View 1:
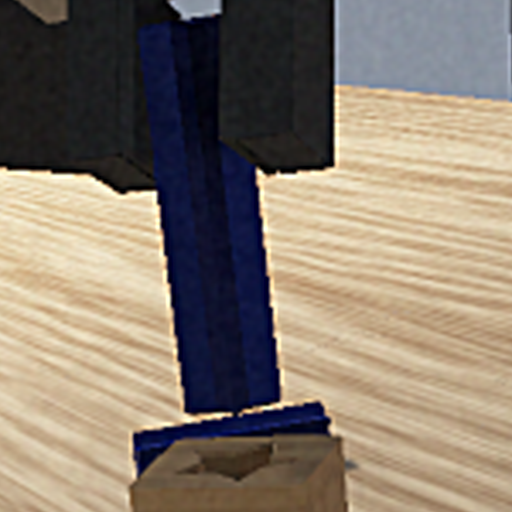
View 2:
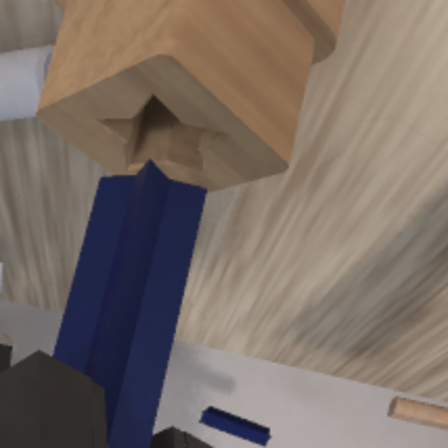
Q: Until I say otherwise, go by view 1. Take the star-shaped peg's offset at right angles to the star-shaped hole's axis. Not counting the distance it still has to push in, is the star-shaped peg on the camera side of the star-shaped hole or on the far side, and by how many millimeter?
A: On the far side, 1.0 mm.
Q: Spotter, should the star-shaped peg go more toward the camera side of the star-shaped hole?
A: Yes
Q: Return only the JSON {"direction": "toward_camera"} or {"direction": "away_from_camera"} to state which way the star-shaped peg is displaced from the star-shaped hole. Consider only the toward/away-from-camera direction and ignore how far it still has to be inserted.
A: {"direction": "away_from_camera"}
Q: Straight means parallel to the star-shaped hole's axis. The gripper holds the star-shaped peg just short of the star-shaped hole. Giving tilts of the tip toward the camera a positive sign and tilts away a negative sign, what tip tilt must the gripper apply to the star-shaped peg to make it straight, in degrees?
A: -4°
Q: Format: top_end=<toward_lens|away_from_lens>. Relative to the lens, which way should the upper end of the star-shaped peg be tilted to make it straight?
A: top_end=toward_lens
